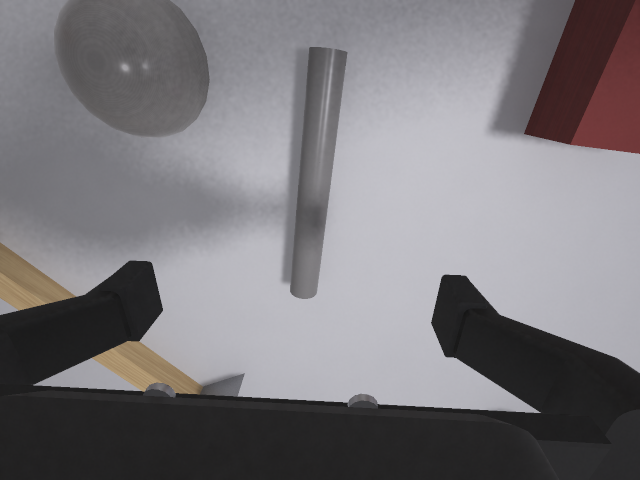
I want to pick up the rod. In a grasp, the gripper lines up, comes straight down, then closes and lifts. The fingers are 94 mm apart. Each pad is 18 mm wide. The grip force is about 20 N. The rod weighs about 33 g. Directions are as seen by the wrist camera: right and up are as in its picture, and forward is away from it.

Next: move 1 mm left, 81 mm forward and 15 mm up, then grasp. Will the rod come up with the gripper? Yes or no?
No

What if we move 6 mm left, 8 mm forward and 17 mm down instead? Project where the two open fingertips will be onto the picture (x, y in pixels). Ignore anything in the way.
(154, 330) and (411, 343)

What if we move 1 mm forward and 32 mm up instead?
(159, 194) and (434, 205)

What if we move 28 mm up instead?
(158, 205) and (435, 216)
